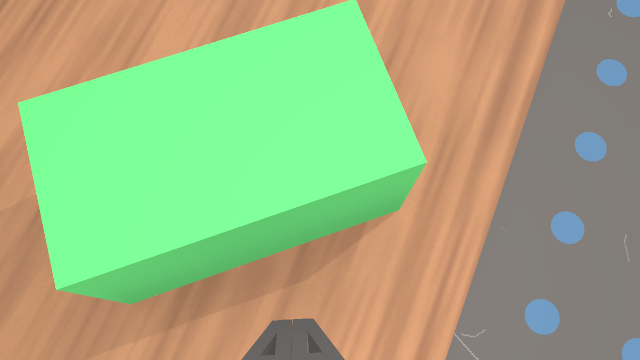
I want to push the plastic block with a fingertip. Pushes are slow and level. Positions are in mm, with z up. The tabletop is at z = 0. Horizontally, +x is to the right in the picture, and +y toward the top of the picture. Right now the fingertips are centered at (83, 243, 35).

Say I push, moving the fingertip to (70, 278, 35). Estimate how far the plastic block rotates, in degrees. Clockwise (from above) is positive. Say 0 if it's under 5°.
0

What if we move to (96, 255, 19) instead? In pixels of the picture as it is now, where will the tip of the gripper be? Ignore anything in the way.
(344, 284)

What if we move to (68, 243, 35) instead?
(228, 332)

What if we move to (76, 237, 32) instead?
(262, 358)

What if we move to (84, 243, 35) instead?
(297, 332)

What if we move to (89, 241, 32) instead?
(317, 342)

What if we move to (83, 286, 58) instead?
(290, 120)
